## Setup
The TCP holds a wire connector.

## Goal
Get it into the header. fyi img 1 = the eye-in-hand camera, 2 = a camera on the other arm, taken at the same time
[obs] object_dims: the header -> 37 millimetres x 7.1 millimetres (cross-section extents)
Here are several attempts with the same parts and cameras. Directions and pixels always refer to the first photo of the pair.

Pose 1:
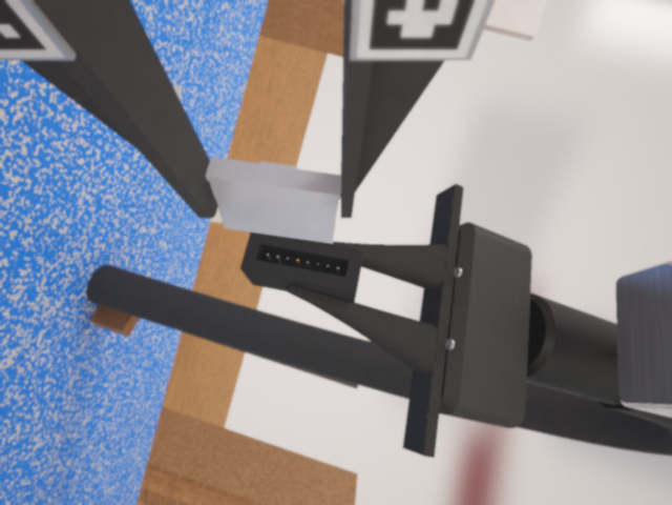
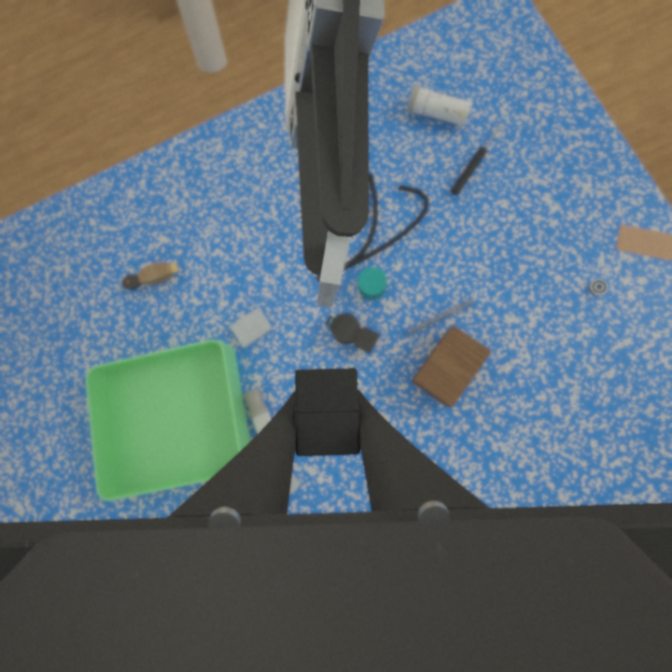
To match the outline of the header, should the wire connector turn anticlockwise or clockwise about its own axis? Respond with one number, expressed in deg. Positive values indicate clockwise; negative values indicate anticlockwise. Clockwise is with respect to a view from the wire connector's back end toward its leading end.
4
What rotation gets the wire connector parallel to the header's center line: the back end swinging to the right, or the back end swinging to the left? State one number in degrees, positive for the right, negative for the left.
-6
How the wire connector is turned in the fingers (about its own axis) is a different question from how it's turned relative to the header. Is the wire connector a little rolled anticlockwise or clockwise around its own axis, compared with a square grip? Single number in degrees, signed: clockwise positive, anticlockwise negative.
7
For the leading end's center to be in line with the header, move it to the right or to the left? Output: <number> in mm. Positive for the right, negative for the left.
4.4

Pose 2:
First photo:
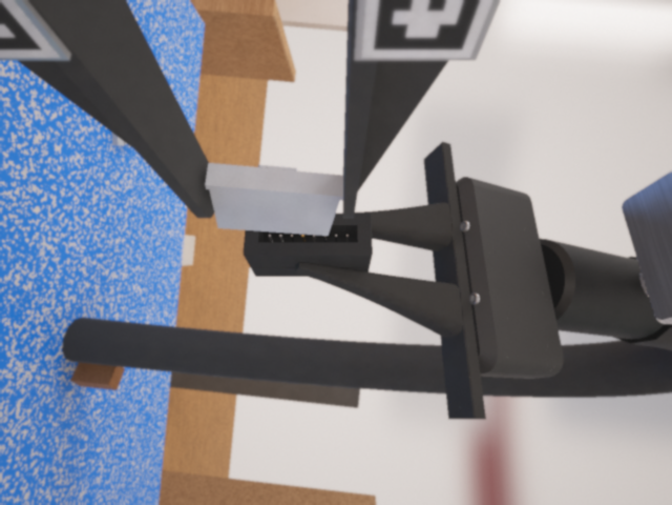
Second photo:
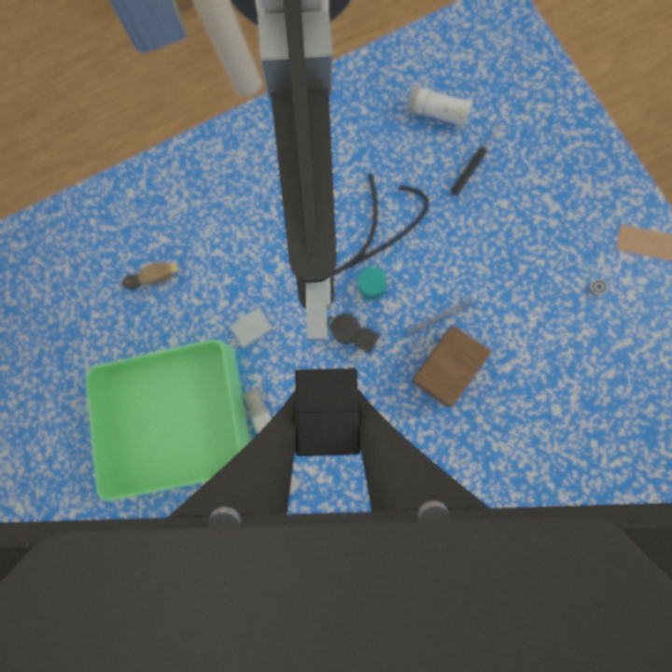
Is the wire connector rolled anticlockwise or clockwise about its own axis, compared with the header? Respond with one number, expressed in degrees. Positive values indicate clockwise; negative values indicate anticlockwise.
0
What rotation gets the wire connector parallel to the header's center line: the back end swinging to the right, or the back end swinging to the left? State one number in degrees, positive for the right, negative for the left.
-9
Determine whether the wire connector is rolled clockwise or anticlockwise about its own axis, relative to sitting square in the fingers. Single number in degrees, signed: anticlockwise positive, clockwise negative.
0
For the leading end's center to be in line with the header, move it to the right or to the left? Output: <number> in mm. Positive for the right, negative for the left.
10.8
